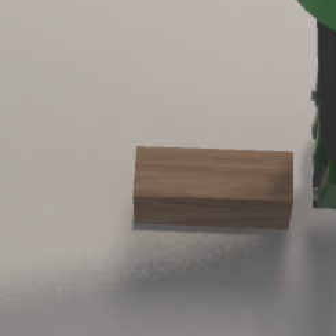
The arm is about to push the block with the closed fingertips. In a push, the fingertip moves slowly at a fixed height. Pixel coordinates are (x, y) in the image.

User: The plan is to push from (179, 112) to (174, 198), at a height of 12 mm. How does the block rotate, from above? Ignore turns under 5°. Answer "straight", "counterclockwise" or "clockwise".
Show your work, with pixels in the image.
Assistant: In the image, it goes mostly down.
The center of mass is at (212, 187).
The push's line passes left of the center of mass.
Pushing down, left of the center of mass, turns it counterclockwise.
Answer: counterclockwise
